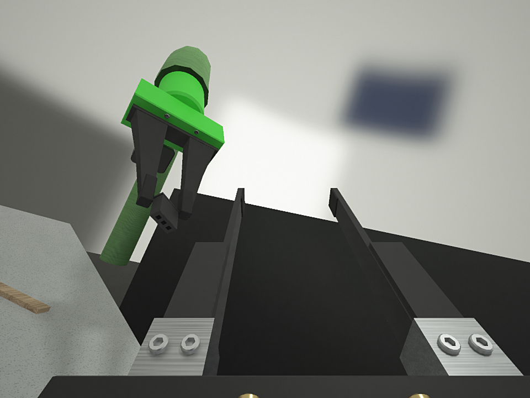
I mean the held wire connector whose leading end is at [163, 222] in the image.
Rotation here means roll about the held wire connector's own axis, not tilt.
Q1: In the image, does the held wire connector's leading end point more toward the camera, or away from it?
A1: Toward
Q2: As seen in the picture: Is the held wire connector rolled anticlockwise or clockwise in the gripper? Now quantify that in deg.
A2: Clockwise, 31°
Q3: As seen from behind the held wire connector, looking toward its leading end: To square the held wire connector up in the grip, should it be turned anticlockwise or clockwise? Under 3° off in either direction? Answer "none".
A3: Clockwise
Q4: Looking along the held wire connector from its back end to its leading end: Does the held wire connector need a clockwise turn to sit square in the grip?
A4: Yes
